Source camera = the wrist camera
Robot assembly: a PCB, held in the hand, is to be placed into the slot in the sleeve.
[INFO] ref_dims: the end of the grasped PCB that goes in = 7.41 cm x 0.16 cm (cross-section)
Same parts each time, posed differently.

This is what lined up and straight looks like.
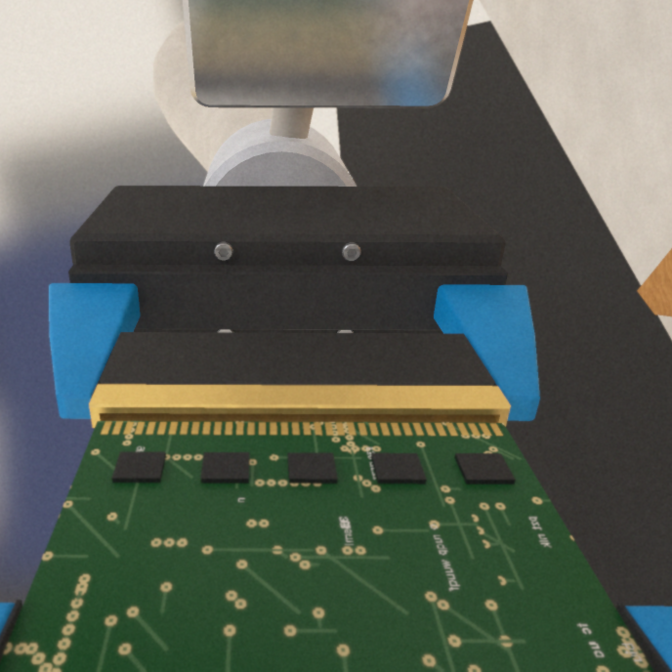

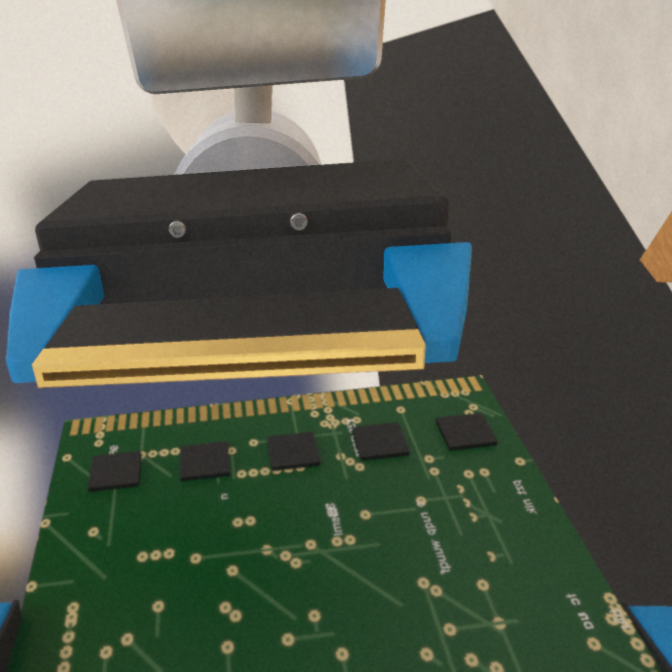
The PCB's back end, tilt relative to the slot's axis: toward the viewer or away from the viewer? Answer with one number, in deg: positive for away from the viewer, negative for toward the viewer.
9.4

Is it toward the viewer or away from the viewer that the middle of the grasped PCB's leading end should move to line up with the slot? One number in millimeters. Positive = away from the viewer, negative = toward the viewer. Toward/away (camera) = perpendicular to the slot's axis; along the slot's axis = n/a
2.0

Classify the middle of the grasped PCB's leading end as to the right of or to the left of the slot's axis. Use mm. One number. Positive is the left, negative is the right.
-9.8

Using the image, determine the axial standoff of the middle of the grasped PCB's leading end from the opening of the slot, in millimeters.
12.9
